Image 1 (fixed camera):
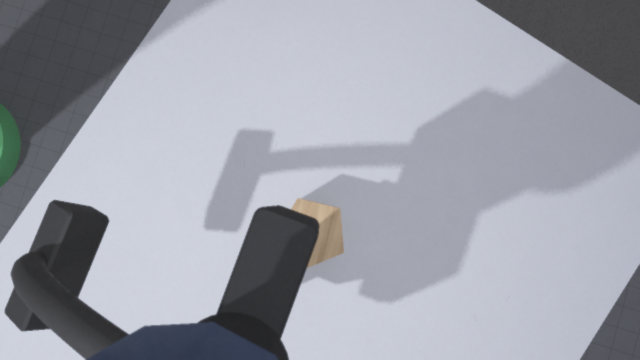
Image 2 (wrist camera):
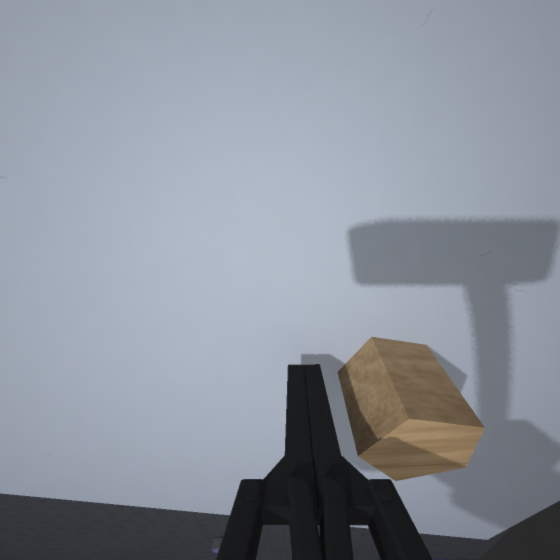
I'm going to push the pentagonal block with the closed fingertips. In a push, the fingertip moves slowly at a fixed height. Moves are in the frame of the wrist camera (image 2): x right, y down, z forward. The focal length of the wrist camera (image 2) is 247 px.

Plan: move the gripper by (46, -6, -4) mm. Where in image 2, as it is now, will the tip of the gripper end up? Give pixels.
(399, 364)

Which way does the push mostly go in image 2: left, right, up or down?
right

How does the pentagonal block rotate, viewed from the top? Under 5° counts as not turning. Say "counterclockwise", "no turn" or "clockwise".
clockwise

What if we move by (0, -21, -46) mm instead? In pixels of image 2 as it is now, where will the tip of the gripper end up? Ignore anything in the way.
(317, 363)
